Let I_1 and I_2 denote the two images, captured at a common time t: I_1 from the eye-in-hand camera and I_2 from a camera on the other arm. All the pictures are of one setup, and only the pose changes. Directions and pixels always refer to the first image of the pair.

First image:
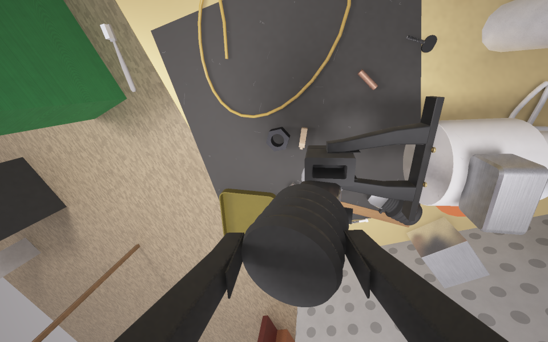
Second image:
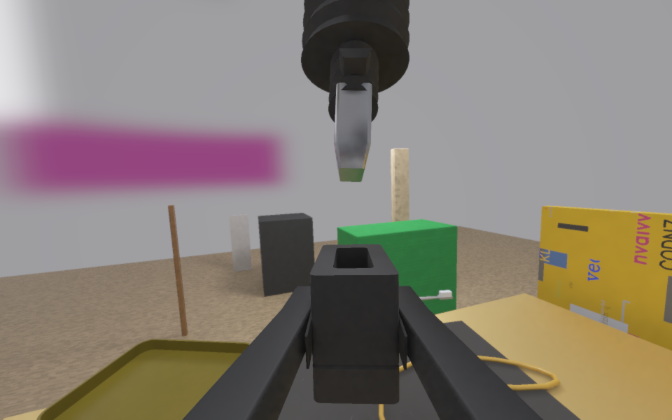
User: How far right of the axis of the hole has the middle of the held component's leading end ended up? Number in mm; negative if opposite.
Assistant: -6

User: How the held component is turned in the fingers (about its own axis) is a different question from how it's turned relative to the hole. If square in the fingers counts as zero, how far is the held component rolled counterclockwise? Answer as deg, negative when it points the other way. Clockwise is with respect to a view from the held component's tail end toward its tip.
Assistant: -1

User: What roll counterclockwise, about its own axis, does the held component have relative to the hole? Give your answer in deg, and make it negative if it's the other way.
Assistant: 0
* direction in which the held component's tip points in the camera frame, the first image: [0.39, -0.33, 0.86]

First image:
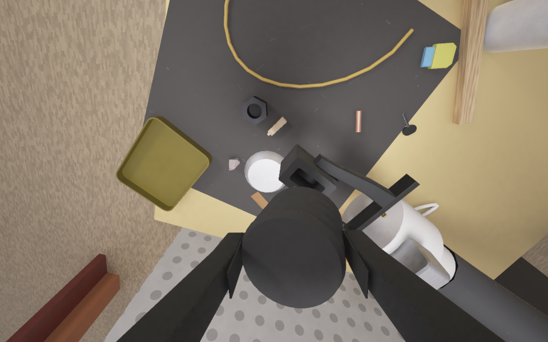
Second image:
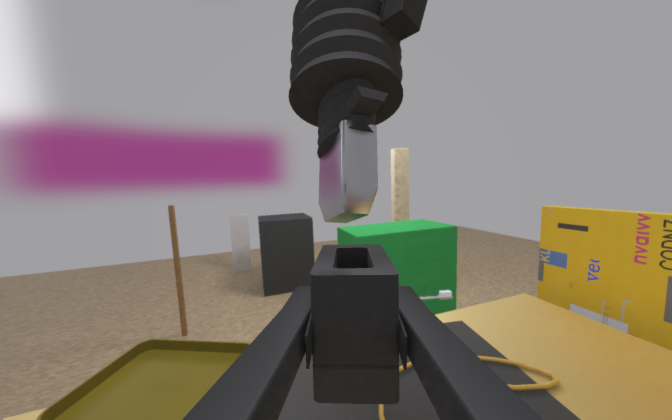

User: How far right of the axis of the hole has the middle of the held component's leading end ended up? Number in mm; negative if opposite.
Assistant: +1

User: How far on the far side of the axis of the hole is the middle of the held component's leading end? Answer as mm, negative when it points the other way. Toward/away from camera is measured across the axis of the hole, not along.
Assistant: +5

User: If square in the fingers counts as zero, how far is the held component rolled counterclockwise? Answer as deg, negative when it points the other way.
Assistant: -22

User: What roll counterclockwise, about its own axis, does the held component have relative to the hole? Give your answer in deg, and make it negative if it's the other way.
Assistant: +21
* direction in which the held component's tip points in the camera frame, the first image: [0.28, -0.21, 0.94]

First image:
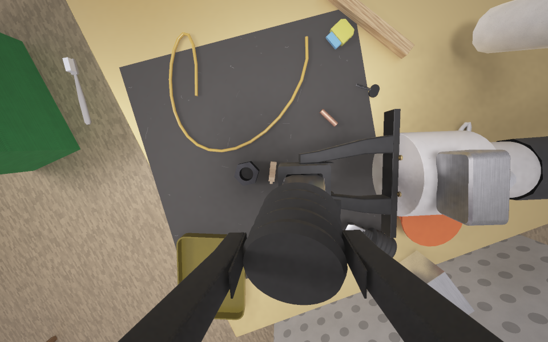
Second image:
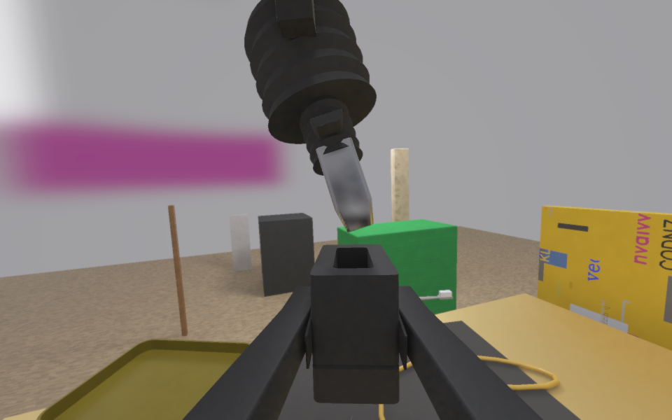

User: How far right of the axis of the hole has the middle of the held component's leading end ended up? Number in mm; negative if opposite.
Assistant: 0

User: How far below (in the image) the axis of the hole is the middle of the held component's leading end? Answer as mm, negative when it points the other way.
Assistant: -3

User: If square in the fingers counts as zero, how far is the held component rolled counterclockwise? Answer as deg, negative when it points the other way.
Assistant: +1

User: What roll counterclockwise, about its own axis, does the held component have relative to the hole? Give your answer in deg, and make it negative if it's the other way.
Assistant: +1
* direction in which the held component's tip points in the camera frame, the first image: [0.20, -0.40, 0.89]

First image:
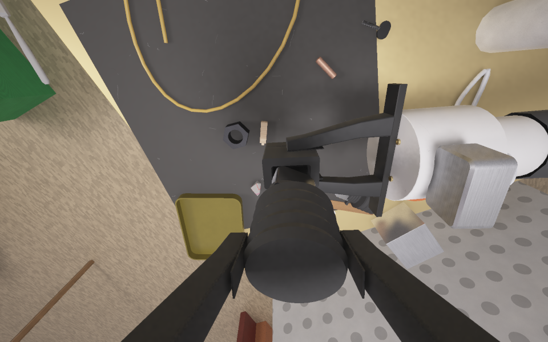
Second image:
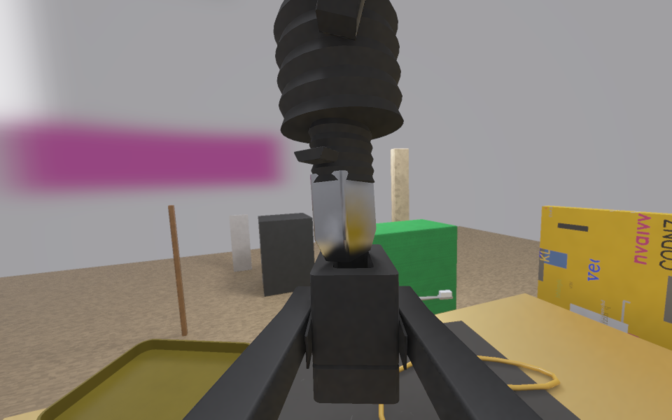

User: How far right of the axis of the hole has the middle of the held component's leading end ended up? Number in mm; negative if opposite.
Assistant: +2

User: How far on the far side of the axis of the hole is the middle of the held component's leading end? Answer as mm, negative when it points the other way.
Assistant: +1

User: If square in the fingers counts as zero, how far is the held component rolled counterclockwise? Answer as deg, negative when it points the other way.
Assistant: -25

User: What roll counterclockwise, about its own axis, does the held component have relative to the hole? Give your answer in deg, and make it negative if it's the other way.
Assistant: -25
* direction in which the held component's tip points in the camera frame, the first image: [0.08, -0.47, 0.88]
